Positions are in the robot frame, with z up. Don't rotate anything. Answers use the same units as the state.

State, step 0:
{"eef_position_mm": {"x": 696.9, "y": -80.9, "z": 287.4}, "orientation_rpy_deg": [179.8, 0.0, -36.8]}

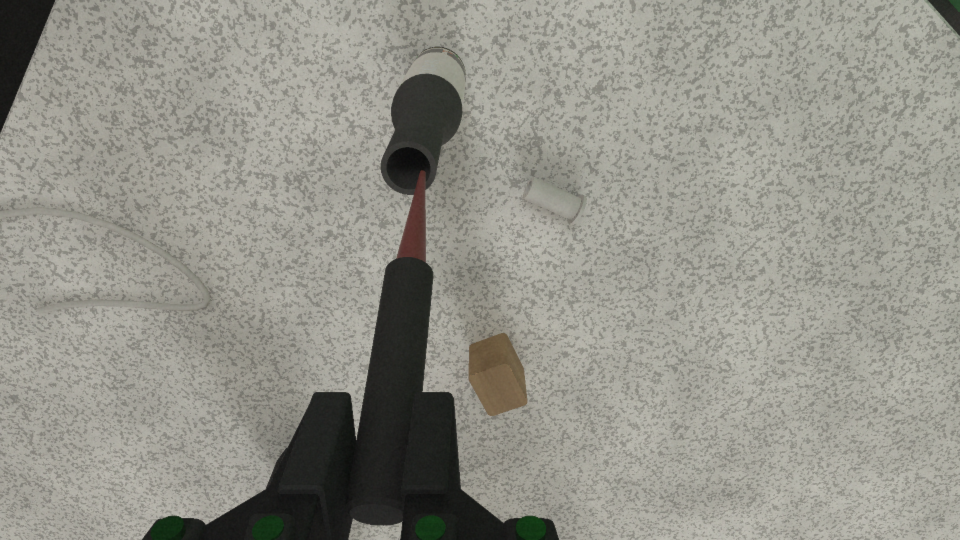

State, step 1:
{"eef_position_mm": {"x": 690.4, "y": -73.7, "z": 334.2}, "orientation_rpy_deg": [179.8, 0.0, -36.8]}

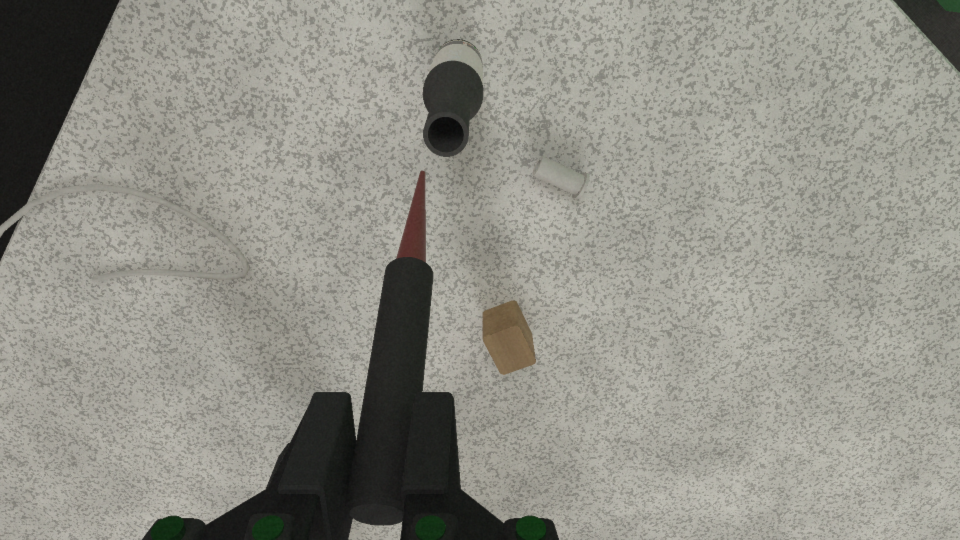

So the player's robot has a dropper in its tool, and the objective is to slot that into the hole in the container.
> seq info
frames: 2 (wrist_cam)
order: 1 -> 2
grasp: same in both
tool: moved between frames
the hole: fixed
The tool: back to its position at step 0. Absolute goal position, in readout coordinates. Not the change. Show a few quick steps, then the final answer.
Now at {"x": 690.4, "y": -73.7, "z": 334.2}
Move by {"x": 6.5, "y": -7.2, "z": -46.8}
x: 690.4 + 6.5 = 696.9
y: -73.7 - 7.2 = -80.9
z: 334.2 - 46.8 = 287.4
Answer: {"x": 696.9, "y": -80.9, "z": 287.4}
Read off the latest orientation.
[179.8, 0.0, -36.8]
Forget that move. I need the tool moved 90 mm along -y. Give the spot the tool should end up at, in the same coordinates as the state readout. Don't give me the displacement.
{"x": 690.4, "y": -163.7, "z": 334.2}
